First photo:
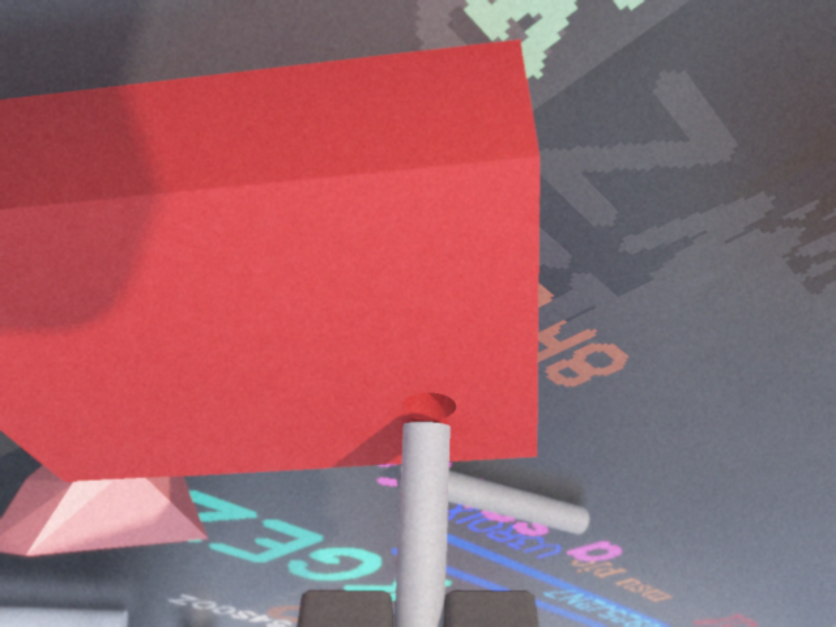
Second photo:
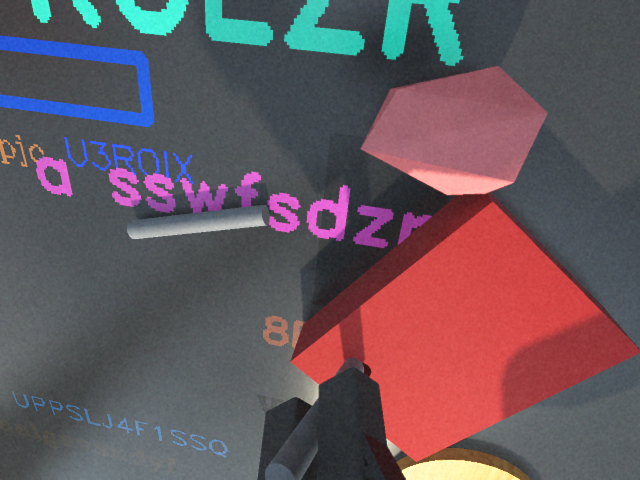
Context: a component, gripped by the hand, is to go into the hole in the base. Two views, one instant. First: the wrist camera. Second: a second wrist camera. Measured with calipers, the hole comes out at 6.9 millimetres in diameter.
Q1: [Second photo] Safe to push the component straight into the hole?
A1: Not yet. Swing the component's tail end 12.7 deg to the right and 16.8 deg away from the viewer, pivoting on its tip. Move the component 1.7 mm to the right and 2.1 mm away from the viewer. Then guide it straight in.
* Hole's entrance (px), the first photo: (429, 406)
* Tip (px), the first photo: (426, 425)
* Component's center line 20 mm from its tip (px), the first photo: (420, 593)
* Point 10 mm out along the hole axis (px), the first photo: (429, 481)
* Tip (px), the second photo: (353, 367)
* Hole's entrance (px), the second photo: (359, 370)
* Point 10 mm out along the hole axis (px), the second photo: (356, 398)
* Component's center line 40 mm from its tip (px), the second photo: (291, 461)
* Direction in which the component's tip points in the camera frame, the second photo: [0.37, -0.12, 0.92]
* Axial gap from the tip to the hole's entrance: 1.2 mm
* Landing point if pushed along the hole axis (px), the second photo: (354, 364)
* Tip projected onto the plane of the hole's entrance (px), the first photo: (426, 417)
